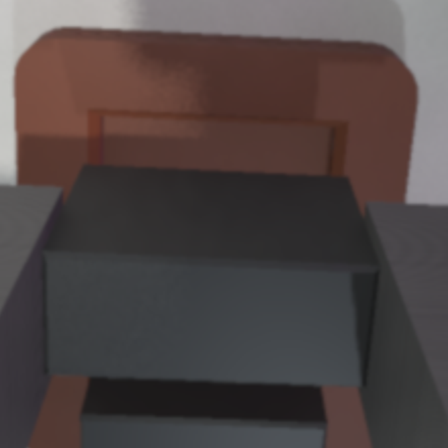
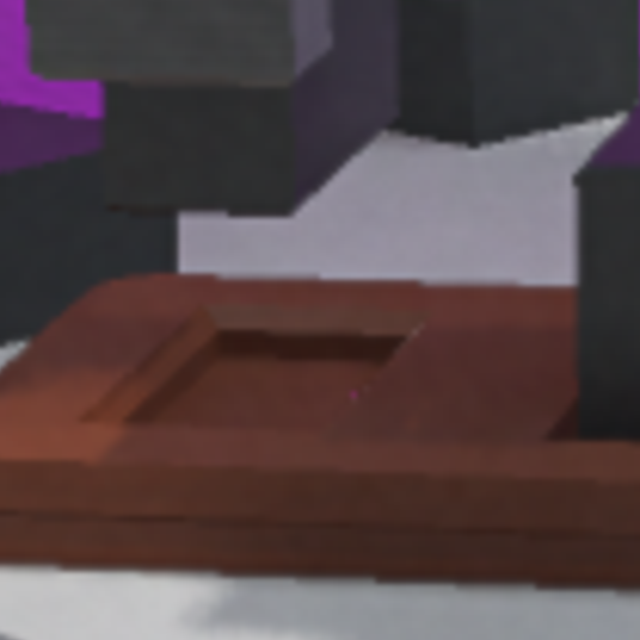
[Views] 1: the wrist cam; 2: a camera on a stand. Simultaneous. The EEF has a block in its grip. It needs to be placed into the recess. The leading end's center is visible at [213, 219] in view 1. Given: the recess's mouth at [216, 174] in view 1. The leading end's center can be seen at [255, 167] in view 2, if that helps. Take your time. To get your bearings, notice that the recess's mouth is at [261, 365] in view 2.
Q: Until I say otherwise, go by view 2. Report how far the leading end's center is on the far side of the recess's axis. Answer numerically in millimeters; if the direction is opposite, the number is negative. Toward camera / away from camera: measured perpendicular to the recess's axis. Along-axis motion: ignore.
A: -0.1
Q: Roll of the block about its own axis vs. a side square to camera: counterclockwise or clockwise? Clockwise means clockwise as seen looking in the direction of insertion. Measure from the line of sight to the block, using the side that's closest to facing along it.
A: Clockwise
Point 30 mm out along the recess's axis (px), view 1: [212, 253]
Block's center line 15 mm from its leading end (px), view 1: [211, 266]
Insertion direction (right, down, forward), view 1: [-0.02, -0.29, 0.96]
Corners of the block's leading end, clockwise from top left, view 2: [113, 212], [223, 119], [389, 124], [290, 217]
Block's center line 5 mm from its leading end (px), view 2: [254, 113]
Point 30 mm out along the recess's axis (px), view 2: [252, 46]
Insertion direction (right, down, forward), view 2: [0.01, 0.97, 0.25]
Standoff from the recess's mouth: 18.7 mm
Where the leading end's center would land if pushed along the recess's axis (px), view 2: [261, 365]
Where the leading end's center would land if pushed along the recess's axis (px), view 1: [215, 174]
